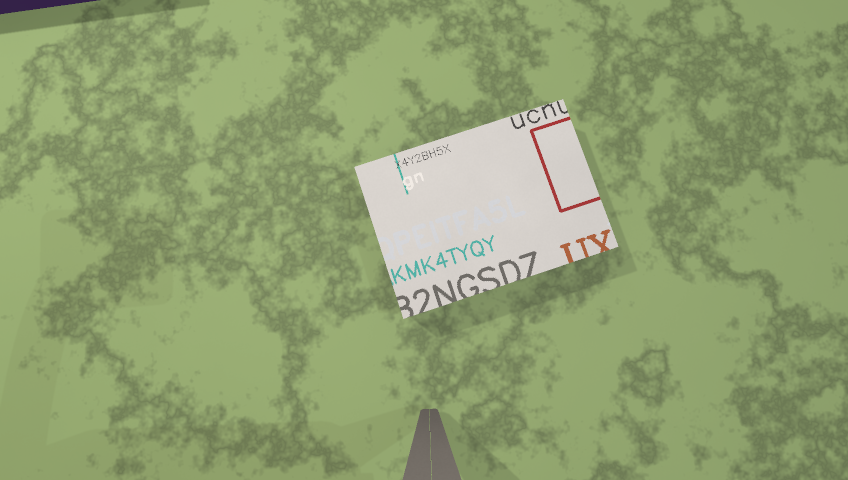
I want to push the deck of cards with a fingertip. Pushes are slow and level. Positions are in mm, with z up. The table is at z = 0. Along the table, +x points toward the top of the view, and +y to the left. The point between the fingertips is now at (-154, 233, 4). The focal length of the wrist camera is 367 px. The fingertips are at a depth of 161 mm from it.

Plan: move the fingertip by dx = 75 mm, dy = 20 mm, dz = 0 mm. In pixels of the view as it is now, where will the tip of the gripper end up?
(385, 244)

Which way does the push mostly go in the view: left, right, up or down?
up

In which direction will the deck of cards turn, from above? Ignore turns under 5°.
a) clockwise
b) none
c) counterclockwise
a

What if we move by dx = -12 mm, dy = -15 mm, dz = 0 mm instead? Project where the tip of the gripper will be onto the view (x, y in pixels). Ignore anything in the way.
(463, 442)
